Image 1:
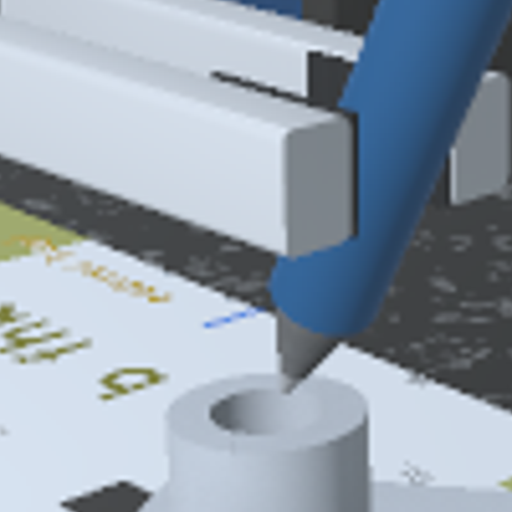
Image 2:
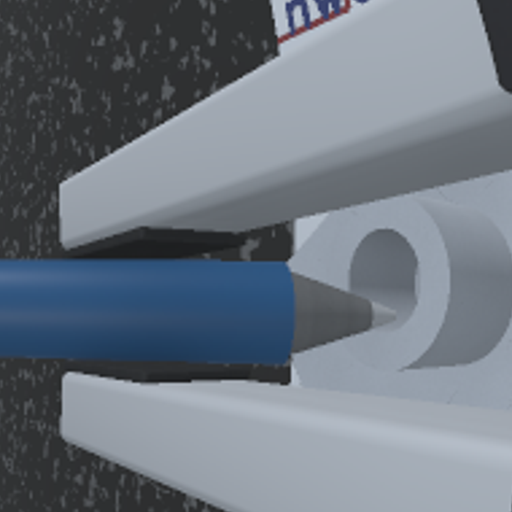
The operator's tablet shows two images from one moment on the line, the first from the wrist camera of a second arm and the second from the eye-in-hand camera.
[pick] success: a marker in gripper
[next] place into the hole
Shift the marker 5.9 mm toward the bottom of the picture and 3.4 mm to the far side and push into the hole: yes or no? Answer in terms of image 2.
No. That move goes the wrong way. Swing the marker's back end 29 deg to the near side, pivoting on its leading end. Move the marker 5.9 mm toward the top of the picture and 3.4 mm to the far side. Then guide it straight in.
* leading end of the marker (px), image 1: [284, 390]
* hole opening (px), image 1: [268, 410]
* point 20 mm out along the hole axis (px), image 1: [262, 292]
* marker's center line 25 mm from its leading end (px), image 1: [330, 282]
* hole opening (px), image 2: [383, 280]
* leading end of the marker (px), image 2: [394, 315]
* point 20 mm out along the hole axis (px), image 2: [311, 276]
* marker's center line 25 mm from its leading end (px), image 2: [266, 312]
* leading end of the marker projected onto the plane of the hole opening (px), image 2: [396, 315]
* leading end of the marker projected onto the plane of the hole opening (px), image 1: [284, 394]
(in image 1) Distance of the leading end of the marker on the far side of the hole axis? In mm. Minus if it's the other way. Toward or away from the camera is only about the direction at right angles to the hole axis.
6.3
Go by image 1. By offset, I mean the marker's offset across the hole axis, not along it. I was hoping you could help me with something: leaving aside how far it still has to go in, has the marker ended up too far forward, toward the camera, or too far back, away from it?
back
